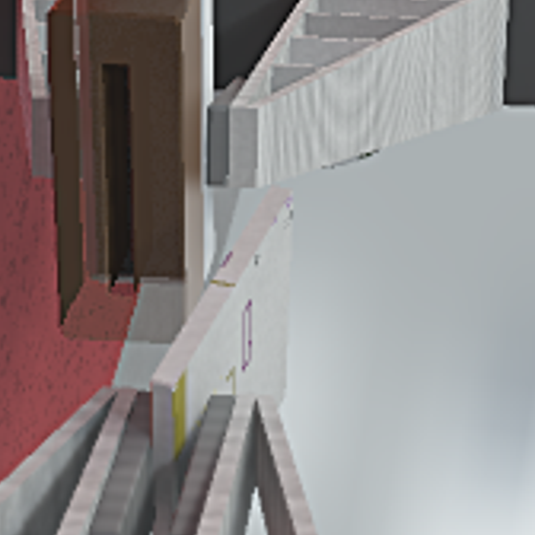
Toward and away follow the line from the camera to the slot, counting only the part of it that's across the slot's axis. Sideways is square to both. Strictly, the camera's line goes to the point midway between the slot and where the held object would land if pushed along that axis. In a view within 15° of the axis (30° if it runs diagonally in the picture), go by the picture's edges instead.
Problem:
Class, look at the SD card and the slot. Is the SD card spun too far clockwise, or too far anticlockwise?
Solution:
clockwise

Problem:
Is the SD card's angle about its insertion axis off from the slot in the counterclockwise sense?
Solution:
No.

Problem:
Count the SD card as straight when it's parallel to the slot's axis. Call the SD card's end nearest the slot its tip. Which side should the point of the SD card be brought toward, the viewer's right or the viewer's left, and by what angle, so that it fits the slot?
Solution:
The viewer's left, 8°

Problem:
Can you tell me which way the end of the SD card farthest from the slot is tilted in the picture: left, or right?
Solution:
Left

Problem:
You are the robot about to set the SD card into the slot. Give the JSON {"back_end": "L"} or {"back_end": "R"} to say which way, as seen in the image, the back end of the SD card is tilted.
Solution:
{"back_end": "L"}

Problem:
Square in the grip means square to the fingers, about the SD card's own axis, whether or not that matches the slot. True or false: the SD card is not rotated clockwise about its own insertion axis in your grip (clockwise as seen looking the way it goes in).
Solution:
False

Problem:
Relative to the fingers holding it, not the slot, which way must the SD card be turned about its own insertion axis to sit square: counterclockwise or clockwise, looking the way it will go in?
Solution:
Counterclockwise

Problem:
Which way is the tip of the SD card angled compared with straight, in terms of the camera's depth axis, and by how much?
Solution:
Toward the camera, 13°

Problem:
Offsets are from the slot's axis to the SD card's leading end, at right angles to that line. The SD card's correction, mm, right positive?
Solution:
-18 mm

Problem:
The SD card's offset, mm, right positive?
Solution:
18 mm
